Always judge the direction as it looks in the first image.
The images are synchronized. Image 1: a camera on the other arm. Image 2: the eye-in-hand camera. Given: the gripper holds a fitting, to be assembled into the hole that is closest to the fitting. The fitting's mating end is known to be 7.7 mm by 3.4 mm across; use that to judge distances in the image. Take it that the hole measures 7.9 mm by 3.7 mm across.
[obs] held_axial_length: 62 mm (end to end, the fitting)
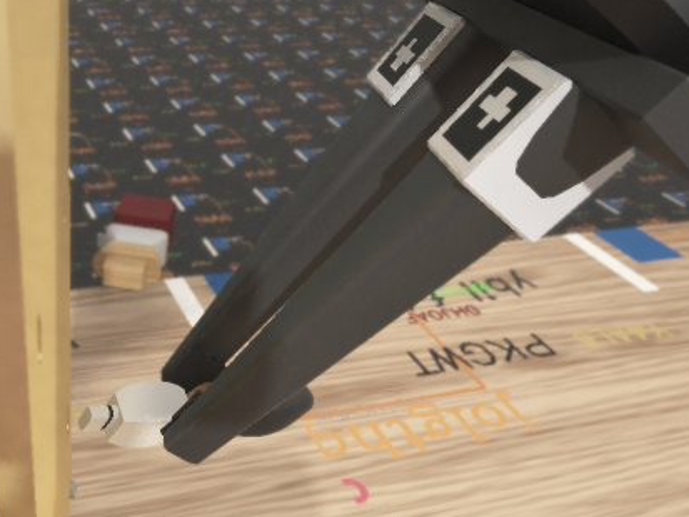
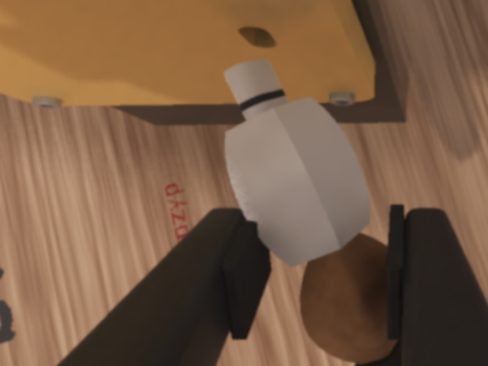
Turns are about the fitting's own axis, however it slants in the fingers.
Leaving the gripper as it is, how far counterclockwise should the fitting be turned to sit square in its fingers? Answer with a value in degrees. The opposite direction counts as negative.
20
